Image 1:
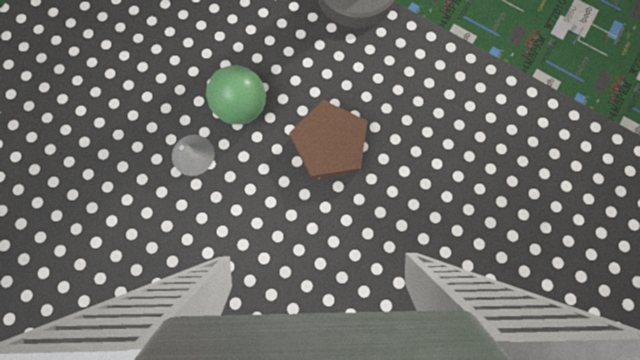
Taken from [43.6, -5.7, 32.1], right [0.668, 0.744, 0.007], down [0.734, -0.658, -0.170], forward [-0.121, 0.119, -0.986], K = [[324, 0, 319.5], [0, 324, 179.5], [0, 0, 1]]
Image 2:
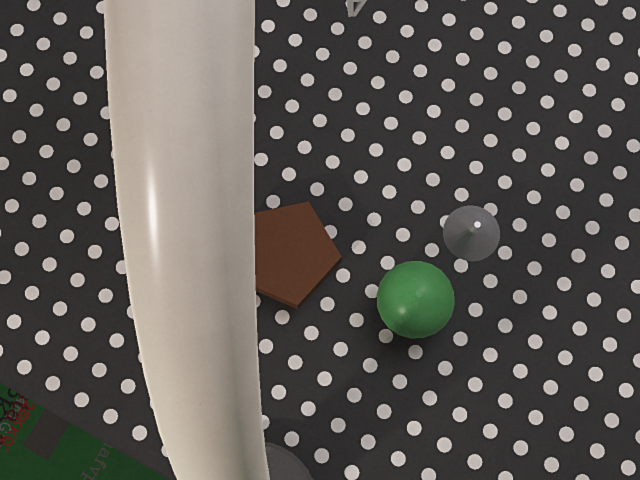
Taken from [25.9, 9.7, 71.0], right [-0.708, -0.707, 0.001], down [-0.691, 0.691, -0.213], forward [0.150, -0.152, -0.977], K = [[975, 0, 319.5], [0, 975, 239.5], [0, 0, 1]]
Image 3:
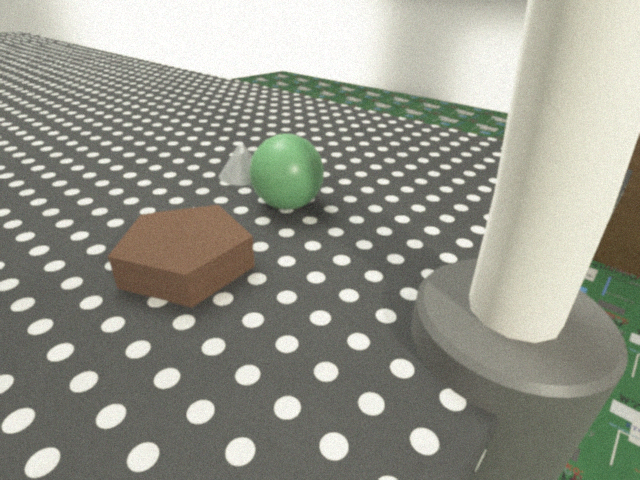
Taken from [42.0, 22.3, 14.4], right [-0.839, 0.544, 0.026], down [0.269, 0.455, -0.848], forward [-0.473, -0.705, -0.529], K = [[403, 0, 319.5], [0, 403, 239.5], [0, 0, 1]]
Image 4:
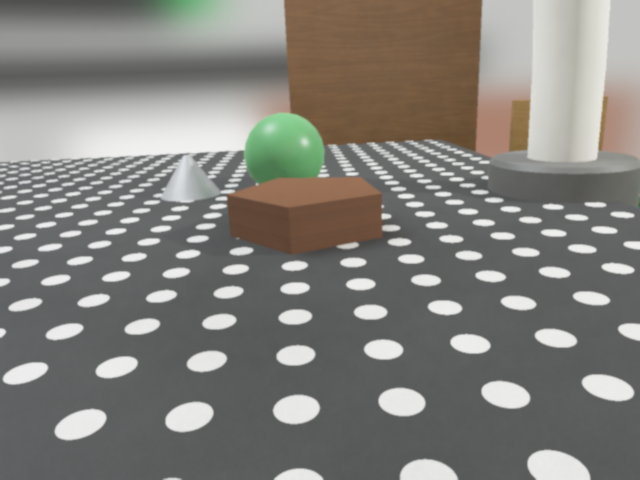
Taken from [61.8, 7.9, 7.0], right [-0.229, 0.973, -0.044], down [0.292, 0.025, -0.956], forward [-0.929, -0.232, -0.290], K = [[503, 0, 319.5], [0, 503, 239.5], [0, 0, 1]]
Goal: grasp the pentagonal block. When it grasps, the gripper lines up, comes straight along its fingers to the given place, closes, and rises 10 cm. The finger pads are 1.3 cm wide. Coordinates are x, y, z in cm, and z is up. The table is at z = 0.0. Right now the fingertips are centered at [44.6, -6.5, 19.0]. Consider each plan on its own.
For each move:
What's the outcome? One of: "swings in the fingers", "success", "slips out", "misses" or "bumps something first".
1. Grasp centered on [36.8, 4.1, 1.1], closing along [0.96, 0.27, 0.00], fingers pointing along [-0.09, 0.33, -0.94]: success
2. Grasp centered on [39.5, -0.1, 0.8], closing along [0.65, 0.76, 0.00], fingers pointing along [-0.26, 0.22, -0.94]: success
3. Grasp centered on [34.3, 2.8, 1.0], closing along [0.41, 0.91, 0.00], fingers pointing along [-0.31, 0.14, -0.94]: slips out
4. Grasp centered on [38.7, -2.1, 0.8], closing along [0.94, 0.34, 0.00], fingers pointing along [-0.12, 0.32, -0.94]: slips out
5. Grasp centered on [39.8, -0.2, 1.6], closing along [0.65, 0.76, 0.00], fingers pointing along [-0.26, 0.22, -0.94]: success
